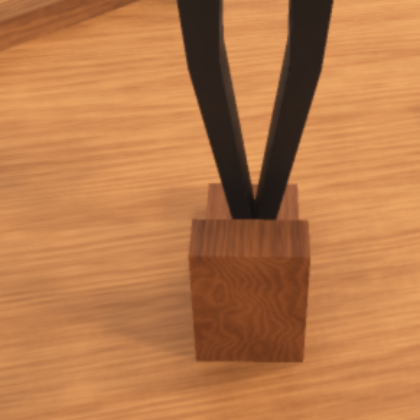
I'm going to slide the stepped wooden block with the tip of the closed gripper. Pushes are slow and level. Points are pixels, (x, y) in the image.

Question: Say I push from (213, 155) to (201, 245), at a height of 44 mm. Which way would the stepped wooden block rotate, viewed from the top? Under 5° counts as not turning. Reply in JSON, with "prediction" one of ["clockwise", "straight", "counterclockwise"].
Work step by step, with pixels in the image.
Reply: In the image, it goes mostly down.
The center of mass is at (251, 270). Projected to the push's height, it's at (251, 207).
The push's line passes left of the center of mass.
Pushing down, left of the center of mass, turns it counterclockwise.
Answer: {"prediction": "counterclockwise"}
